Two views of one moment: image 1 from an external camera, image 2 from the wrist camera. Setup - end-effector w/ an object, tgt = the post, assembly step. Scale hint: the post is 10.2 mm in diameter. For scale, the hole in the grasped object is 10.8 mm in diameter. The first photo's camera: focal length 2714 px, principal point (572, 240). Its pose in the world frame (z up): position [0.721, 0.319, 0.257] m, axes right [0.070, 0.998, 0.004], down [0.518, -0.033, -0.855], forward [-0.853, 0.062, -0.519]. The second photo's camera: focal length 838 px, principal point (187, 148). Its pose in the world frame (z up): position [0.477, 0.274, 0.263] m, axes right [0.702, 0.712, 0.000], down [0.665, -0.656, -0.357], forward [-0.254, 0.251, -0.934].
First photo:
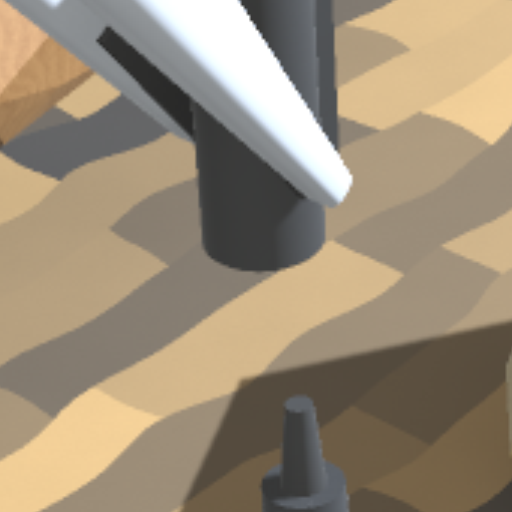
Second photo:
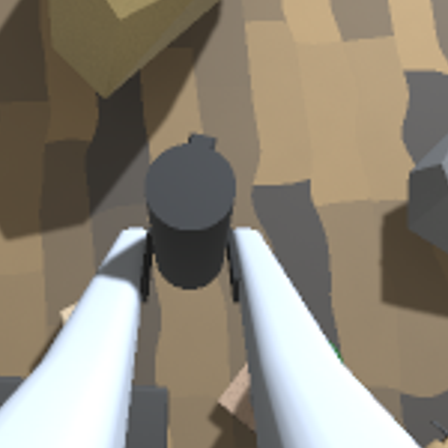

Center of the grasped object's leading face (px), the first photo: (264, 240)
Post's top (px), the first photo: (299, 403)
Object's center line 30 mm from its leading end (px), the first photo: (249, 9)
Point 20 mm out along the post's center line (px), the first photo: (289, 242)
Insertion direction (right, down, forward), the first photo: [0.00, 0.85, 0.52]
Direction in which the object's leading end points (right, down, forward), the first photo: [0.00, 0.85, 0.52]
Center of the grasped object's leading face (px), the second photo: (189, 255)
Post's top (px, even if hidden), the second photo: (324, 357)
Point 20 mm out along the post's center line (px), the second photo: (341, 343)
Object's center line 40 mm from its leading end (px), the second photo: (190, 197)
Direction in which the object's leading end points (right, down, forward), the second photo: [0.00, 0.36, 0.93]
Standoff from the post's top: 0 mm
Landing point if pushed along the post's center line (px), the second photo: (189, 255)
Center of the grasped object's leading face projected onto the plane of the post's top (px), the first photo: (264, 241)
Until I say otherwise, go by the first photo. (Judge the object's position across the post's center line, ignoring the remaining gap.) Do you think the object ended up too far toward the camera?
No
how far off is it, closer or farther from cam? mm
farther, 34 mm
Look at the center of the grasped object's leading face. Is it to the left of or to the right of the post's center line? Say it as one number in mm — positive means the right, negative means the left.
-3
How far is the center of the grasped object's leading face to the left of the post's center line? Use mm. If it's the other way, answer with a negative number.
+3
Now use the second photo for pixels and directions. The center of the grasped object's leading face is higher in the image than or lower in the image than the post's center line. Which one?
Higher
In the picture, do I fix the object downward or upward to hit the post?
Fix it downward in the picture.
